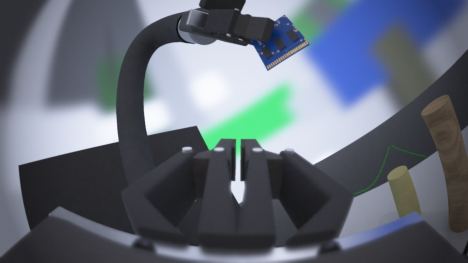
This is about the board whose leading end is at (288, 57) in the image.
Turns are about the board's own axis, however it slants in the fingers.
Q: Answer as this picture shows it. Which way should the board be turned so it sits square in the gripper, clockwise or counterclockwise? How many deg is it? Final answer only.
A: Counterclockwise, 19°
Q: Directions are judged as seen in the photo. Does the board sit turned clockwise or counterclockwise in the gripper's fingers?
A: Clockwise
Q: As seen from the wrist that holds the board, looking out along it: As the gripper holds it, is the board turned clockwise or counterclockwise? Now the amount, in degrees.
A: Counterclockwise, 19°
